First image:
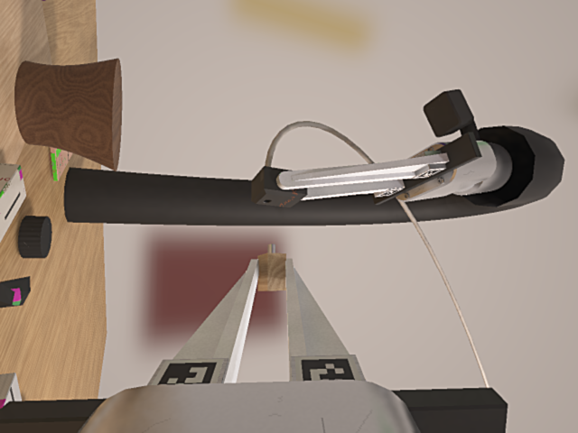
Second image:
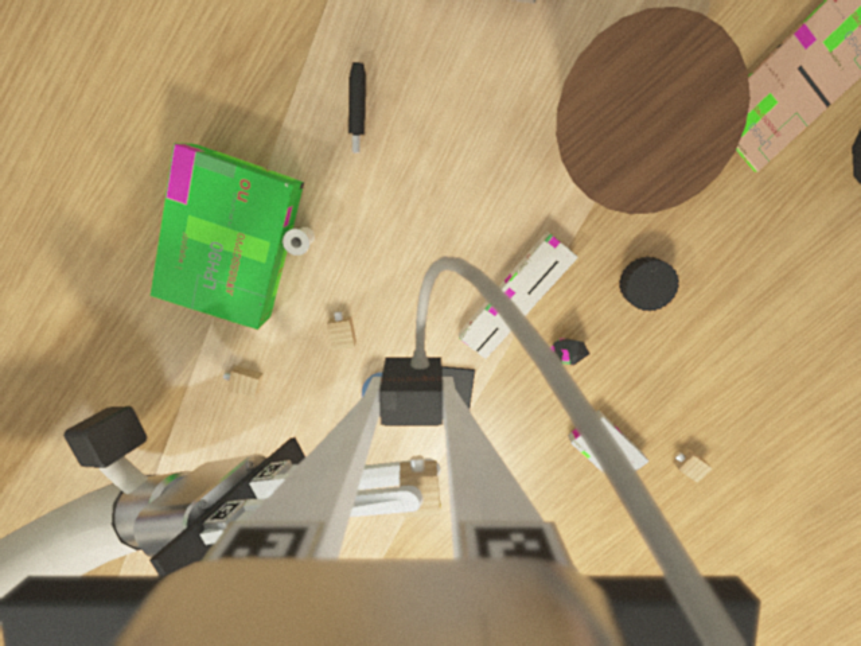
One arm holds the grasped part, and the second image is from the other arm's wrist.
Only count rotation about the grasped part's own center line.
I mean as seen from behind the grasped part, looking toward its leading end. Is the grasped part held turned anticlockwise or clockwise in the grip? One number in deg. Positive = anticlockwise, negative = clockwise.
-24
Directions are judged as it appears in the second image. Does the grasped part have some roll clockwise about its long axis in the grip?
no
